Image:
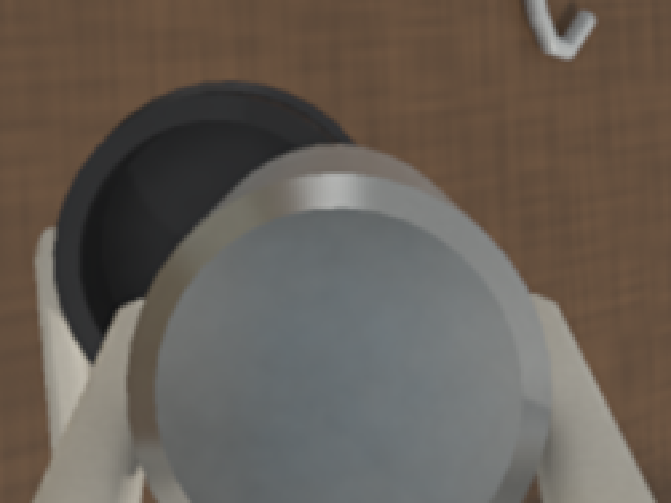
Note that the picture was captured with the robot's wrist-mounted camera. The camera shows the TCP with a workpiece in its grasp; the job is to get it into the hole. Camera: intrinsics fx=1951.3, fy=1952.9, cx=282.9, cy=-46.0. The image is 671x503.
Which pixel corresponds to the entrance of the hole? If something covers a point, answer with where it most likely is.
[215, 258]

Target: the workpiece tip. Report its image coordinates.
[336, 284]

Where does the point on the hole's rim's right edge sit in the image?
[353, 258]

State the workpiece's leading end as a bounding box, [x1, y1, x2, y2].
[218, 165, 455, 405]

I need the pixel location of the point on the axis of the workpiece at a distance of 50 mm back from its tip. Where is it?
[337, 360]

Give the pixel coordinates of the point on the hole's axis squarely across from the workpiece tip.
[201, 279]

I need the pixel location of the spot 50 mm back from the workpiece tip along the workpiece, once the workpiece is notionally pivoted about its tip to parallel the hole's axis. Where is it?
[337, 360]

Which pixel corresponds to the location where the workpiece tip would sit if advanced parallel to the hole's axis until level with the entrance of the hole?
[335, 263]

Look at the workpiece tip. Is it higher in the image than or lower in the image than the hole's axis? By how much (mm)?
0 mm

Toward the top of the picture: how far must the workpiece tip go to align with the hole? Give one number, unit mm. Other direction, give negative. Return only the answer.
0
